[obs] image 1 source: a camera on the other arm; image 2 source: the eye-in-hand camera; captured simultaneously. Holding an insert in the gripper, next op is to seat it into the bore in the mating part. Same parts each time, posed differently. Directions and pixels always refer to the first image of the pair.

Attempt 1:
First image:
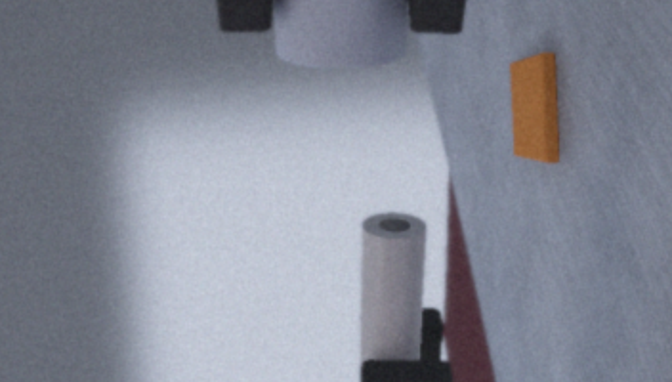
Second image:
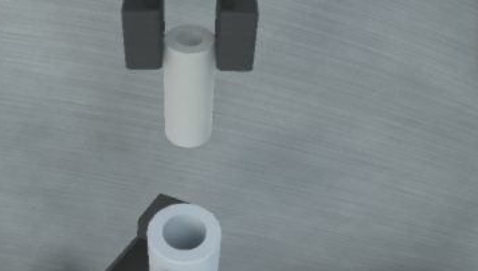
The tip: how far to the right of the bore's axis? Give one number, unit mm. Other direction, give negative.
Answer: 9
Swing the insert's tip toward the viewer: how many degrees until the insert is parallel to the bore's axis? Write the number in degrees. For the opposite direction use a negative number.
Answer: 0
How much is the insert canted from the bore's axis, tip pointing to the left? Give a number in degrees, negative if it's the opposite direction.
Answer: 0
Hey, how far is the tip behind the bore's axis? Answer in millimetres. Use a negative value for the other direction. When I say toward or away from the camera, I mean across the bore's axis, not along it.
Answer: 1

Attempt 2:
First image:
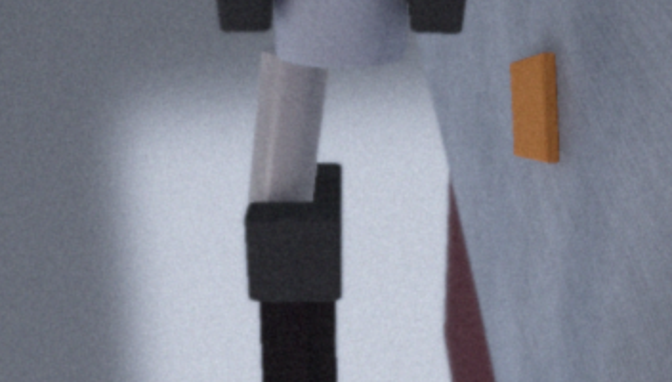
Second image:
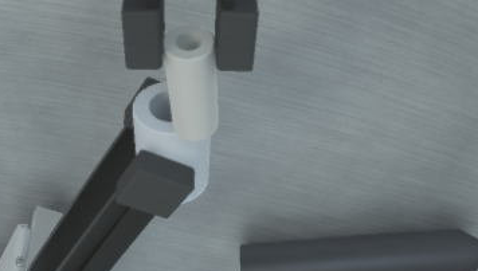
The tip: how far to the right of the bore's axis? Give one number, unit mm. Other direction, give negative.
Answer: -7
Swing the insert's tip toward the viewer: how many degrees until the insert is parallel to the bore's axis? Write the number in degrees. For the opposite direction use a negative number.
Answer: 4
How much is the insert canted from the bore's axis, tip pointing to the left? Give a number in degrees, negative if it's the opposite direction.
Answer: -7
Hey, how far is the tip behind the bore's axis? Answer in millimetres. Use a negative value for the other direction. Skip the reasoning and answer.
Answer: 6

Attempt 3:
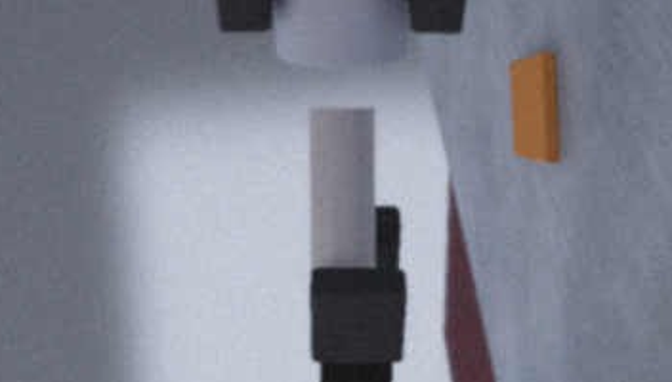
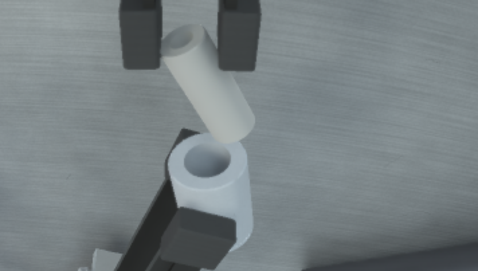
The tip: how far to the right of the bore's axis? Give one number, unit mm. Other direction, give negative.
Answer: 0
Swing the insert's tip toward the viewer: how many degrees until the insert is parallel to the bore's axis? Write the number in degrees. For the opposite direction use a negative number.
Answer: 17
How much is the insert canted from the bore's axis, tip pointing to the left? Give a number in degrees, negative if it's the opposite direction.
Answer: 0
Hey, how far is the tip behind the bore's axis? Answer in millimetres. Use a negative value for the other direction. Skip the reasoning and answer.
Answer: 8

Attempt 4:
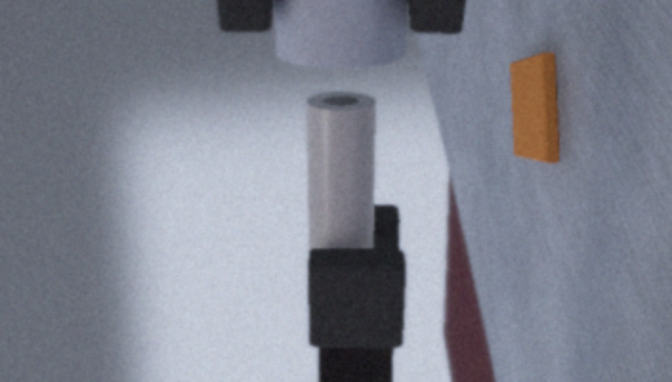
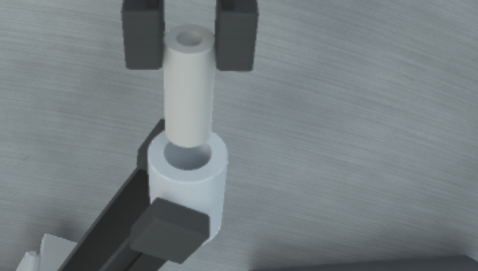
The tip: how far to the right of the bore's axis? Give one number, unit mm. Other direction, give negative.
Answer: 0
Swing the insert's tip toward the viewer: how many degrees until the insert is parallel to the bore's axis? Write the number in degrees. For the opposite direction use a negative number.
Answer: 0
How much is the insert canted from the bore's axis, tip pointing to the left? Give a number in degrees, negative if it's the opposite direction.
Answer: 0
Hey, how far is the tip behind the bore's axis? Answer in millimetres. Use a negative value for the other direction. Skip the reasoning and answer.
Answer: 0

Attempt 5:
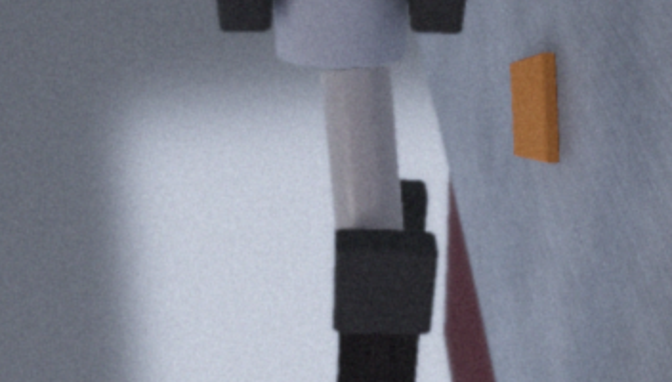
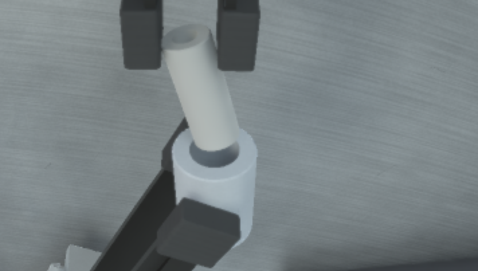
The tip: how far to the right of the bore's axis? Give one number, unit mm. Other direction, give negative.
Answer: 2
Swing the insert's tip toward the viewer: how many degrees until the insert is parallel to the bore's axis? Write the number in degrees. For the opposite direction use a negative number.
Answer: 13
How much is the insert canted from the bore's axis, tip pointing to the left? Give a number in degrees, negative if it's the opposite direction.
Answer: 5
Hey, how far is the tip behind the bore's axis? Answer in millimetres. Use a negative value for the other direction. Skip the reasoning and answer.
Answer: 1
